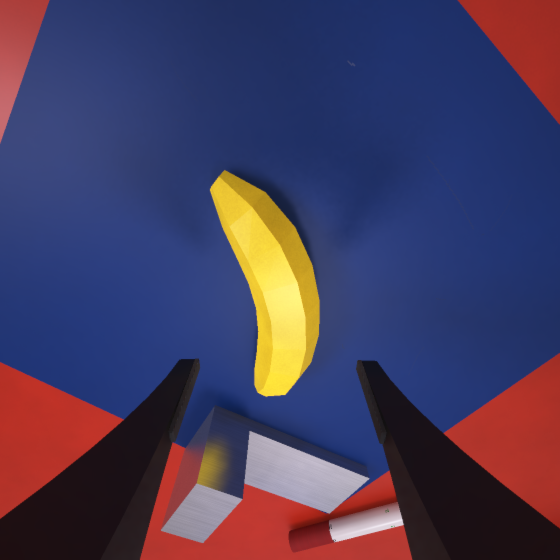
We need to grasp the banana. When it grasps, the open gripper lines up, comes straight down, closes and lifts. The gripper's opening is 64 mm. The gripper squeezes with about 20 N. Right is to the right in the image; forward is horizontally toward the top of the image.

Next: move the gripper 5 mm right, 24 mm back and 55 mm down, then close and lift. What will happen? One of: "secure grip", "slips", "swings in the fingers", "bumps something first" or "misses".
secure grip

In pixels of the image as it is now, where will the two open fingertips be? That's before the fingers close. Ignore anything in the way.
(234, 331) and (340, 332)

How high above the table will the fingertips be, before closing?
8 mm
